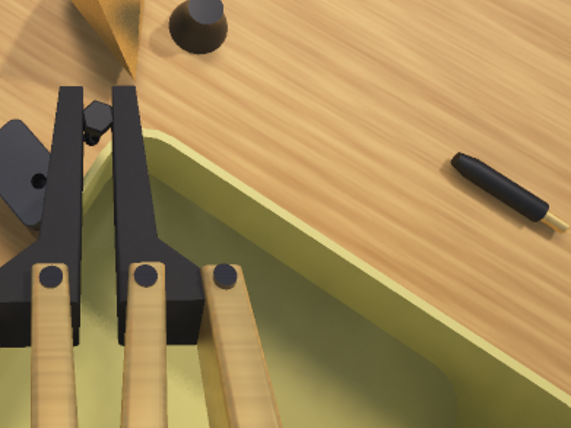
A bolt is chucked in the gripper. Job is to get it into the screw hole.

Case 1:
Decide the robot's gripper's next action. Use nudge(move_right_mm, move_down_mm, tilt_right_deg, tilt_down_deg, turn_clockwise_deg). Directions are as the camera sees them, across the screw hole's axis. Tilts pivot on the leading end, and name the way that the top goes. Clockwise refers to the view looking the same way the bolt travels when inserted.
nudge(-19.2, 7.8, -4, 0, 0)

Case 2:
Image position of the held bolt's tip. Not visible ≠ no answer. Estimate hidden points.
(91, 138)

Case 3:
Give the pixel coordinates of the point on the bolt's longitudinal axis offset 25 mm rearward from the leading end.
(97, 119)

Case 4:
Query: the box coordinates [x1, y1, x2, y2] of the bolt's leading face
[83, 130, 99, 146]

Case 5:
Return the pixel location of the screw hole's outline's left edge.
(30, 181)

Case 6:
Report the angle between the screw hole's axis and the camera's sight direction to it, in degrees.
9°

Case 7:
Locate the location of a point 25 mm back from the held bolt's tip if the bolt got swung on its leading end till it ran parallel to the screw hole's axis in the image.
(90, 119)

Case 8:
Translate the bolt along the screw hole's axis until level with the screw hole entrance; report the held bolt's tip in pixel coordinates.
(92, 159)

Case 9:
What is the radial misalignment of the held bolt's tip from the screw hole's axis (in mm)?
20.7 mm
